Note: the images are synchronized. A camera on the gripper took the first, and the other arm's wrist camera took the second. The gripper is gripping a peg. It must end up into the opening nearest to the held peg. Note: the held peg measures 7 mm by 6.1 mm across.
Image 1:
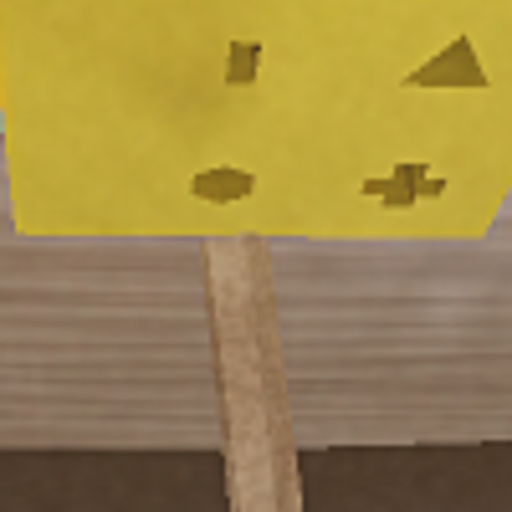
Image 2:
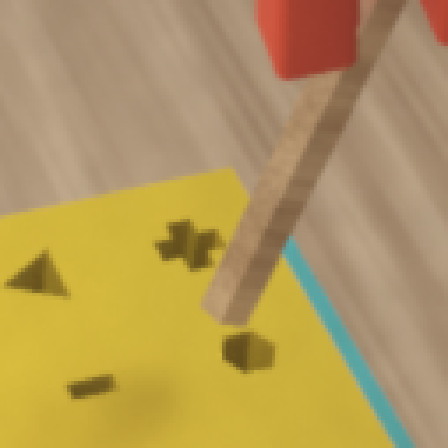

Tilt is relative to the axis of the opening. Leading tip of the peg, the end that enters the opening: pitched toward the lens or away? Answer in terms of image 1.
Toward the lens
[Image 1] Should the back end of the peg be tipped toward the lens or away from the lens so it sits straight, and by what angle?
Toward the lens, 20°
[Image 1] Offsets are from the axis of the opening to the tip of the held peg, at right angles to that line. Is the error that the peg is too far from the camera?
No
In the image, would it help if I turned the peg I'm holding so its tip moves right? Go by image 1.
Yes
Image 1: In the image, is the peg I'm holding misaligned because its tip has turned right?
No
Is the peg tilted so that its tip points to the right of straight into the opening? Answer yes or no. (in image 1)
no
